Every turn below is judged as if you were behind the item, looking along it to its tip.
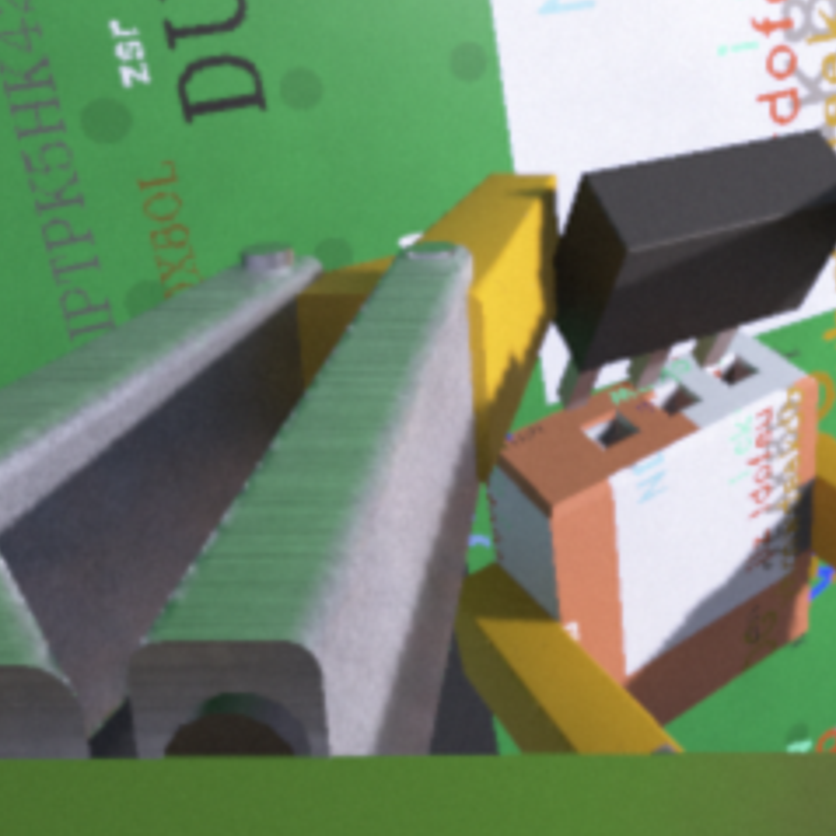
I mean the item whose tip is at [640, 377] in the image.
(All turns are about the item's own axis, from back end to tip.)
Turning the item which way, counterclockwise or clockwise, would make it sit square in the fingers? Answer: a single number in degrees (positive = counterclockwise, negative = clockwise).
-29
